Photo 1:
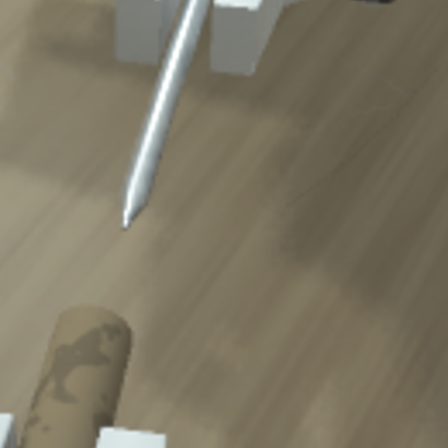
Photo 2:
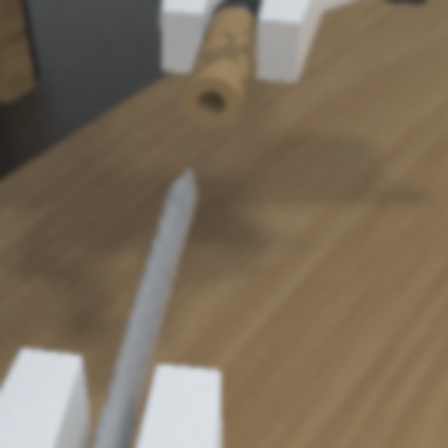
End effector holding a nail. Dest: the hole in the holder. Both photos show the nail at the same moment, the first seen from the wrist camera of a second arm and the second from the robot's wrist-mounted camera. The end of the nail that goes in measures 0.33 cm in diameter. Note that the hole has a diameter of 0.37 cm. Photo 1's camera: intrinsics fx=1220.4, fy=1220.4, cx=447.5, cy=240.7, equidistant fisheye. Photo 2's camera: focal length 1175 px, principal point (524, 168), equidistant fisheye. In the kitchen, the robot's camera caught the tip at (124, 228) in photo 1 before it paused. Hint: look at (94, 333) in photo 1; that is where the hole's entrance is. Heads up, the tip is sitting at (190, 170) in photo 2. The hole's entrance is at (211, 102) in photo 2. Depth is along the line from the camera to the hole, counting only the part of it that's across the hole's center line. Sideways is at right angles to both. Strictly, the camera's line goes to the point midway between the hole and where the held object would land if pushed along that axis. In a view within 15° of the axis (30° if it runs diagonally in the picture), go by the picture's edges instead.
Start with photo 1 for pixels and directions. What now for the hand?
It's lined up and straight, so push it straight in.
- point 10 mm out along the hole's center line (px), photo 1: (114, 263)
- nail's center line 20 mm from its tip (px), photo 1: (158, 117)
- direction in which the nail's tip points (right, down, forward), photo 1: [0.00, 0.66, -0.75]
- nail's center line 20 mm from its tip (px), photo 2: (157, 280)
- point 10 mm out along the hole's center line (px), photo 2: (198, 146)
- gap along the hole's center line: 15.3 mm
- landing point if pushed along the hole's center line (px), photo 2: (211, 102)
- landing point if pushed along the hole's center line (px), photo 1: (94, 333)
